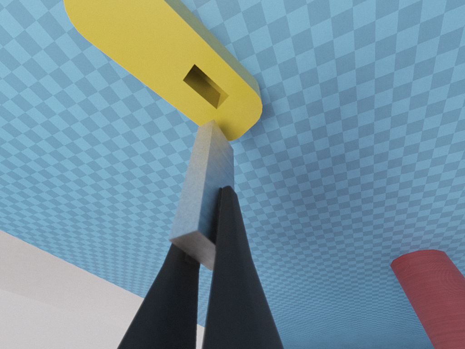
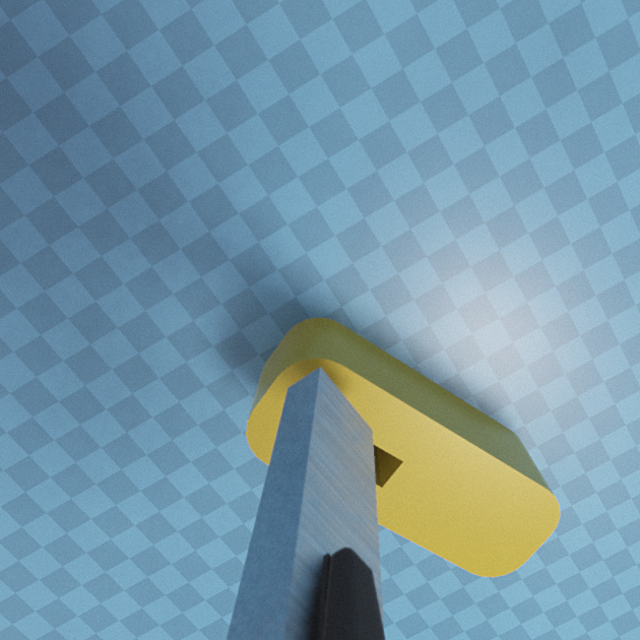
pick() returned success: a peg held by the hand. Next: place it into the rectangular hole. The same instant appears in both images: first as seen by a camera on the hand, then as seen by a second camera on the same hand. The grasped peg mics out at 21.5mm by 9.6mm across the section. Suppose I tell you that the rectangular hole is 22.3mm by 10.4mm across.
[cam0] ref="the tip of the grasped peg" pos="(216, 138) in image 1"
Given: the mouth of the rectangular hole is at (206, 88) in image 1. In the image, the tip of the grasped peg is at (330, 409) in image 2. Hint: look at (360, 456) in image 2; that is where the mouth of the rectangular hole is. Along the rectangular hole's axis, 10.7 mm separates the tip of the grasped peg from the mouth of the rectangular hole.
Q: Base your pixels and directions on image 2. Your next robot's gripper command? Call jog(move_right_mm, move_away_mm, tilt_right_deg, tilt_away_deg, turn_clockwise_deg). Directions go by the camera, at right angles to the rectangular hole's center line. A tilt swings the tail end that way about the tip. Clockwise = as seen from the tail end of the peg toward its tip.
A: jog(7.1, 23.1, 3, -2, -19)
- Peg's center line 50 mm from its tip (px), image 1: (209, 210)
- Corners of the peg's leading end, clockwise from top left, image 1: (198, 127), (213, 118), (233, 149), (219, 156)
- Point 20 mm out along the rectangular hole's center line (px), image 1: (199, 103)
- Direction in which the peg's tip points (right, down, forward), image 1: [-0.02, -0.64, 0.77]
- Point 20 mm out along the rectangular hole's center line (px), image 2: (366, 517)
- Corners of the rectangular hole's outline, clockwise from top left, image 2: (338, 424), (403, 461), (382, 487), (317, 451)
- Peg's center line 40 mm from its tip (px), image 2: (317, 573)
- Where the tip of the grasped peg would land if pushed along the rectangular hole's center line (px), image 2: (330, 384)
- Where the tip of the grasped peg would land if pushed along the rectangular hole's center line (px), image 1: (218, 129)
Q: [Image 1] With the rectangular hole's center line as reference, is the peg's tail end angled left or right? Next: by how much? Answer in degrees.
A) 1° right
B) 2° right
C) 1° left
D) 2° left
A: B
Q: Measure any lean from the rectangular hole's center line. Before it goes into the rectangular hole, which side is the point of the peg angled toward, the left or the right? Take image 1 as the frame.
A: It's angled toward the left.
